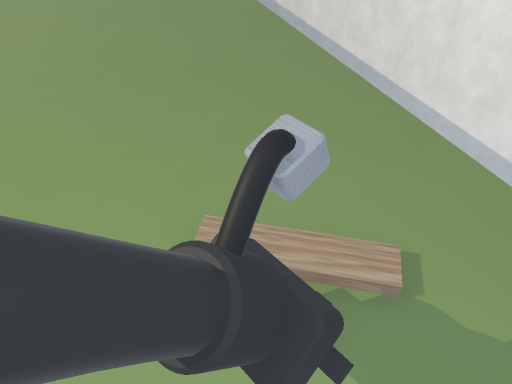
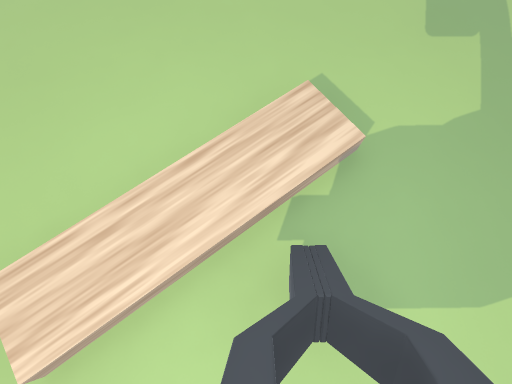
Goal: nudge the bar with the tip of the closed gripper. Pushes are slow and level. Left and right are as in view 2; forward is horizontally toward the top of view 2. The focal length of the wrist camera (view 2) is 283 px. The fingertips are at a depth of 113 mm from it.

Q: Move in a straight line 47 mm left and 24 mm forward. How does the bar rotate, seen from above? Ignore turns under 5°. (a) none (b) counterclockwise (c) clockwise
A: a
